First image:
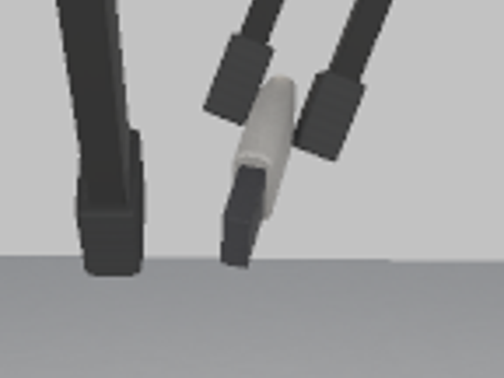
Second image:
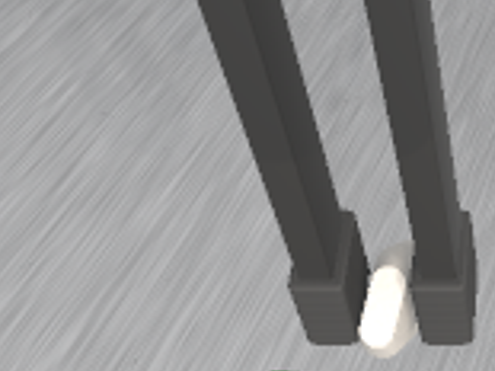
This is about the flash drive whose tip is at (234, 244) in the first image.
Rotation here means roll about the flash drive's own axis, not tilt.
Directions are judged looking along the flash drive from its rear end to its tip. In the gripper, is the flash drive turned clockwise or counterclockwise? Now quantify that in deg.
15.4 degrees clockwise
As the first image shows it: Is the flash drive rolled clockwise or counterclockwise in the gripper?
Counterclockwise
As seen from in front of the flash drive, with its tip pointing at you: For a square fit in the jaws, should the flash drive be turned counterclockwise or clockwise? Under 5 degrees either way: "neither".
Clockwise
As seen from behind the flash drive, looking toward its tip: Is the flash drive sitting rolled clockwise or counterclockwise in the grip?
Clockwise
